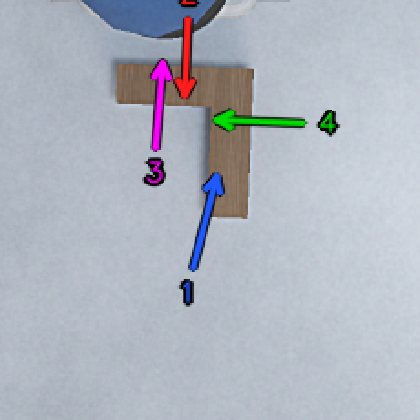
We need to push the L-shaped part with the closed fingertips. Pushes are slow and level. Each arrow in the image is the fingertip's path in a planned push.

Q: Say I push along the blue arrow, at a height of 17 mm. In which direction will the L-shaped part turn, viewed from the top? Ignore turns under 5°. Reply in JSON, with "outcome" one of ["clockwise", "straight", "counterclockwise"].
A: {"outcome": "counterclockwise"}
